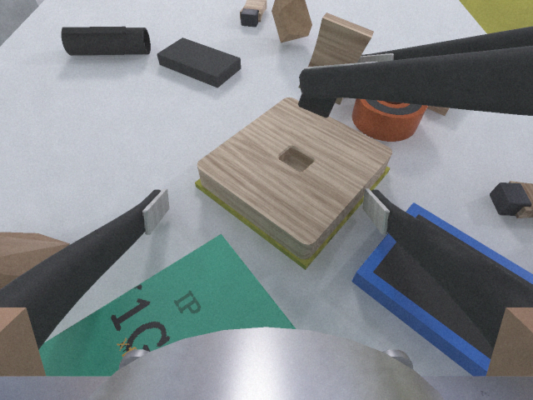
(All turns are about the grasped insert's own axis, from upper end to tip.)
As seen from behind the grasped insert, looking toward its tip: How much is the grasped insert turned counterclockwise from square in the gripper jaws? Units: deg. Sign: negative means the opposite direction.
+20
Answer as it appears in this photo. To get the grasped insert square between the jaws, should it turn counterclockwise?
No
